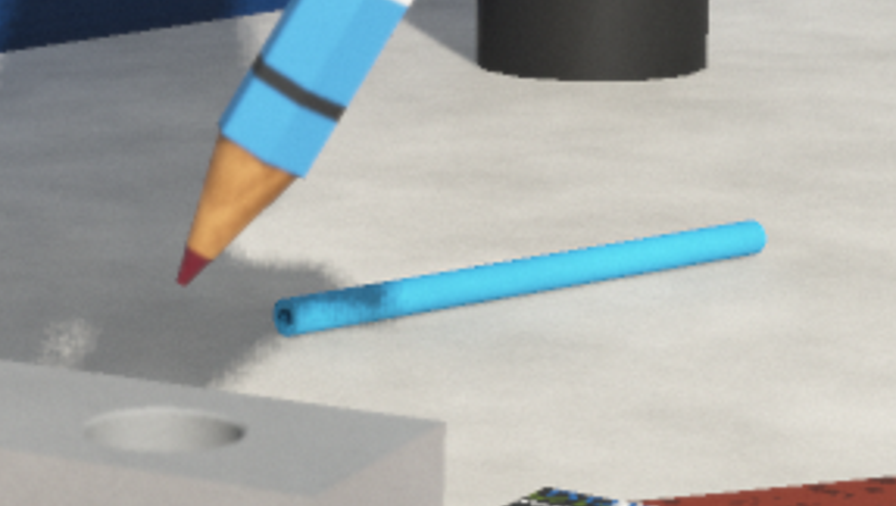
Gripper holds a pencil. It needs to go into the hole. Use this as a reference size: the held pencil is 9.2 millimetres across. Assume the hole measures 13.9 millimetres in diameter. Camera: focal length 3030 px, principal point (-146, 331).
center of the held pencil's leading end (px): (180, 283)
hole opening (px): (163, 429)
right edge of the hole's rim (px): (243, 430)
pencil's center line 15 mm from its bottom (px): (270, 134)
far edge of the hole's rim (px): (163, 408)
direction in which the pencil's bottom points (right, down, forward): [-0.48, 0.84, 0.27]
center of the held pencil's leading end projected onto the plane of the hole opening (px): (179, 435)

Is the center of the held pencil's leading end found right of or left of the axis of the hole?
right

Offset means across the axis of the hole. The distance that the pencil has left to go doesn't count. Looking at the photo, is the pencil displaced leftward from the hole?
No

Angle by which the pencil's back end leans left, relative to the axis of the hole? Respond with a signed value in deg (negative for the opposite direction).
-30

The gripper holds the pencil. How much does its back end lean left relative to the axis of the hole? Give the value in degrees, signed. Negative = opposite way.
-30

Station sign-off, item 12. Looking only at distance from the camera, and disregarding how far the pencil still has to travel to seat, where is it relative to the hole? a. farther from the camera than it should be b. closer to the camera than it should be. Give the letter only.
b

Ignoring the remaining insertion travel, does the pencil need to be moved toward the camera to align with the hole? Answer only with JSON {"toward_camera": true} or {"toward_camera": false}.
{"toward_camera": false}
